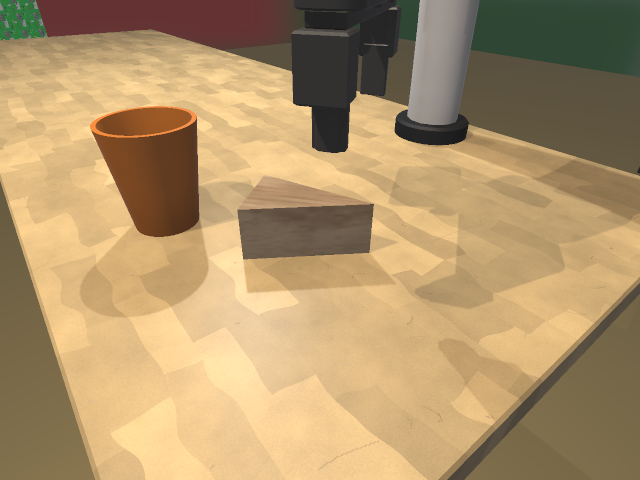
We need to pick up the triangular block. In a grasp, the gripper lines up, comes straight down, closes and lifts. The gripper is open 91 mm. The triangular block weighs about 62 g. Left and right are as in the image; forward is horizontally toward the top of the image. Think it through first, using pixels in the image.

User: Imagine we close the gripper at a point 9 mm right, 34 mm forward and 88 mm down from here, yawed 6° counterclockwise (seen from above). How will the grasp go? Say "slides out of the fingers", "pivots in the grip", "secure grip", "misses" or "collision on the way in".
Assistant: Open fingertips: [348, 261] and [364, 195]
Their height above the table: 23 mm
Way in: clear.
The fingers overlap it by 18 mm from their tips.
Width at the pads: 10 mm
Once gripped, the pads press on it about 20° from head-on.
Weight: about 62 g
Center of mass: [292, 219], 48 mm horizontally from the middle of where it's gripped
The pads can hold that.
Answer: secure grip
